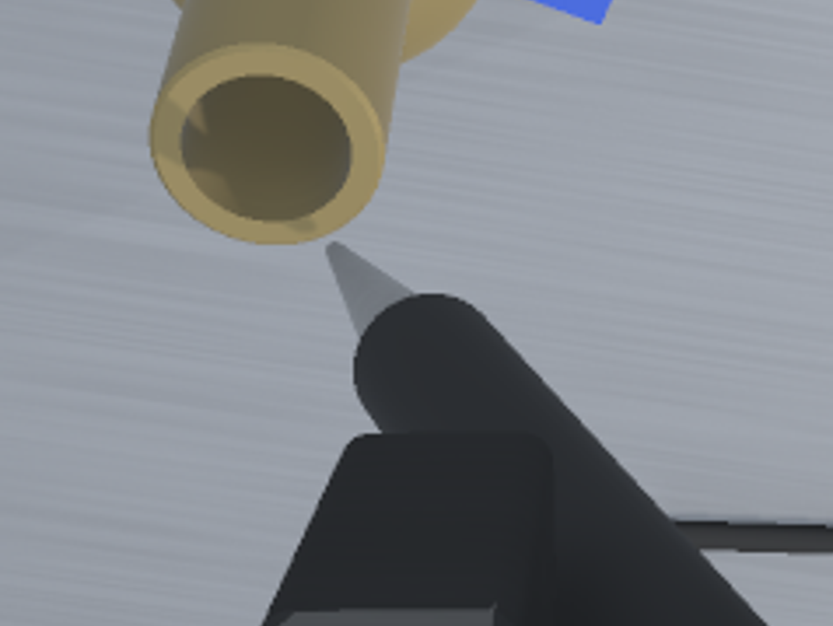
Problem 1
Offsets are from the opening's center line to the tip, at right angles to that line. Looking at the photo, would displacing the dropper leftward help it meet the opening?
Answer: Yes

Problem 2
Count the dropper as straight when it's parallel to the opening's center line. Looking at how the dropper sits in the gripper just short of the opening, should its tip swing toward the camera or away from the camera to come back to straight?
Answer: Its tip should swing 21.2° toward the camera.

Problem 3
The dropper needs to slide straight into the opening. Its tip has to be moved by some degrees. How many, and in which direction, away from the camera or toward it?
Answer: 21.2 degrees, toward the camera.

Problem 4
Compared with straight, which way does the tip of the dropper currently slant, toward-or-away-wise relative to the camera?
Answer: Away from the camera

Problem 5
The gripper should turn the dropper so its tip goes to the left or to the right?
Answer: So the tip goes to the right.

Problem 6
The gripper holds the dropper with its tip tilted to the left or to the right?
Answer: The tip is tilted to the left.

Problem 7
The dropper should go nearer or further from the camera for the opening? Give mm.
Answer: Nearer, 5.7 mm.

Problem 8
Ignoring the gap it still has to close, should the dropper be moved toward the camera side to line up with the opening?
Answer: Yes
